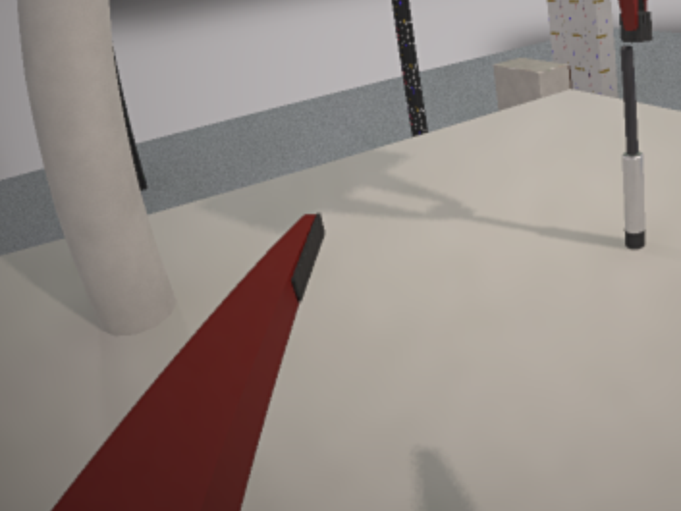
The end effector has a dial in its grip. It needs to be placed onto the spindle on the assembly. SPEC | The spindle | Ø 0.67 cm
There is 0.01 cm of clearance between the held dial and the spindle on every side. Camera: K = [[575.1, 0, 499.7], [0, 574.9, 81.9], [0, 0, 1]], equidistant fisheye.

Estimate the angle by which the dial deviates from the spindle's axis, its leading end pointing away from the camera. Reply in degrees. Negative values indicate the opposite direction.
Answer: -1
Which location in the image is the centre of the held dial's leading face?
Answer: [636, 40]
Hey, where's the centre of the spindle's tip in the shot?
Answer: [626, 45]
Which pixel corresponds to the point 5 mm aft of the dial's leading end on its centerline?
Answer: [636, 30]
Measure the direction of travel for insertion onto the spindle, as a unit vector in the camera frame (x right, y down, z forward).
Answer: [0.11, 0.97, 0.23]
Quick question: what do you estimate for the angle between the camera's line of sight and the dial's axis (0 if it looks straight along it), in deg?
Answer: 80 degrees
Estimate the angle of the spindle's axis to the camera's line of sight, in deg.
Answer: 79 degrees
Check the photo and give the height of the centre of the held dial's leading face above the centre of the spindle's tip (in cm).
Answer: 0.24 cm
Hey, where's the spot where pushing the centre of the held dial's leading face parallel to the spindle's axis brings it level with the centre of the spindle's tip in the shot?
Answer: [637, 44]
